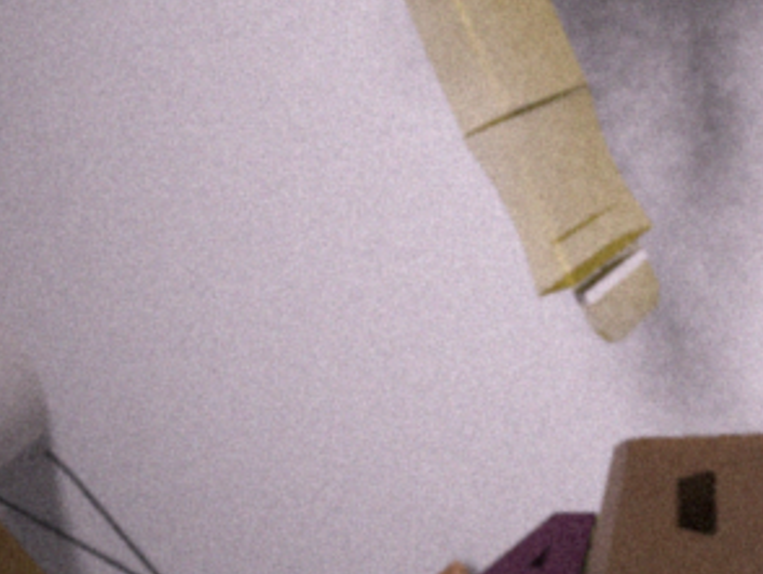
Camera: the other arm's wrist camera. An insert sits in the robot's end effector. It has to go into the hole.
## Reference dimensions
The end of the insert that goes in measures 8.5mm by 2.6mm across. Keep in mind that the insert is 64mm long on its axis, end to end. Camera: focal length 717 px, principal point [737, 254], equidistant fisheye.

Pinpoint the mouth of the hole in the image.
[695, 501]
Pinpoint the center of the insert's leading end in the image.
[630, 324]
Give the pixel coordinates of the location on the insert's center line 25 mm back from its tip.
[496, 39]
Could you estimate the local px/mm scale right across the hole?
13.1
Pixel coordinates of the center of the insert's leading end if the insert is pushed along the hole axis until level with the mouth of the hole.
[642, 448]
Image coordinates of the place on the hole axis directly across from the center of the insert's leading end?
[687, 363]
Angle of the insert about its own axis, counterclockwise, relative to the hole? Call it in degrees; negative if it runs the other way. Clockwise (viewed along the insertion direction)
-27
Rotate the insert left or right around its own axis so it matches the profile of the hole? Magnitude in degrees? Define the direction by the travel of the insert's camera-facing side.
right, 27 degrees
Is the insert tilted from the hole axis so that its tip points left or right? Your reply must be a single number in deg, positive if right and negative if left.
22
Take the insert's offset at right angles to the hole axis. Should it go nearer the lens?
Yes
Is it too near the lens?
No
